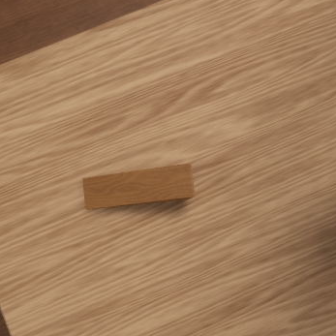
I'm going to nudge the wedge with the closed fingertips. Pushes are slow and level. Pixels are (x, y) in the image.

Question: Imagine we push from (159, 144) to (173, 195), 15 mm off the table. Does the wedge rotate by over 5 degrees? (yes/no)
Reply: yes
